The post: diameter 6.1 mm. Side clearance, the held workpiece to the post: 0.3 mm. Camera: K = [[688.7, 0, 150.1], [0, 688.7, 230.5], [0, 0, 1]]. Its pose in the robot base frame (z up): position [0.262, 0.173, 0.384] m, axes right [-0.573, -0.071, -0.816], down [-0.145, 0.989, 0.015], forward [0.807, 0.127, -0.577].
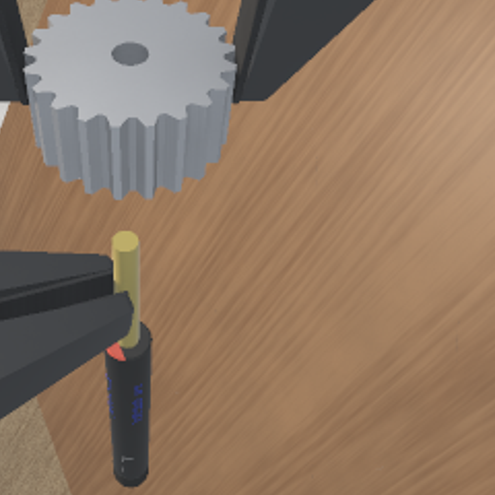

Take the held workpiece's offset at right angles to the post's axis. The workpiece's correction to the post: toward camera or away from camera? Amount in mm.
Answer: Toward camera, 4.6 mm.
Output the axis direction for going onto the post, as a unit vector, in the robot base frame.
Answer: [0.55, 0.71, -0.43]
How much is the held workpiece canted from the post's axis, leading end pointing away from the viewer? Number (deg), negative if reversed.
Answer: 0
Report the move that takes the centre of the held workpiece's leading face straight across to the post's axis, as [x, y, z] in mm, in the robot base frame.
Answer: [-2.0, 3.4, 3.0]
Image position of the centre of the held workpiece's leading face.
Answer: (131, 128)
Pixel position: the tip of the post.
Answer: (125, 241)
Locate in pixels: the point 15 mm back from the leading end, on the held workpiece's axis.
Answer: (130, 66)
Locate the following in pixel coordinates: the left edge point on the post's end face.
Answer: (112, 241)
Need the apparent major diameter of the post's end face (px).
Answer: 27 px
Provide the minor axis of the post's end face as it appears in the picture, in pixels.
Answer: 21 px
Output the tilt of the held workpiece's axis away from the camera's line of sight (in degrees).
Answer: 47 deg
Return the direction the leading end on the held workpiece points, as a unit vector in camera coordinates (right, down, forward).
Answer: [-0.01, 0.62, 0.78]
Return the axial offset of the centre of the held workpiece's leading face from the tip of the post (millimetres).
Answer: 30.4 mm
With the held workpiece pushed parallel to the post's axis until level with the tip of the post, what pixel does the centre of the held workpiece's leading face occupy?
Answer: (132, 225)
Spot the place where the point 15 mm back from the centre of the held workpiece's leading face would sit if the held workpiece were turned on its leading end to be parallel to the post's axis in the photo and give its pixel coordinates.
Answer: (130, 66)
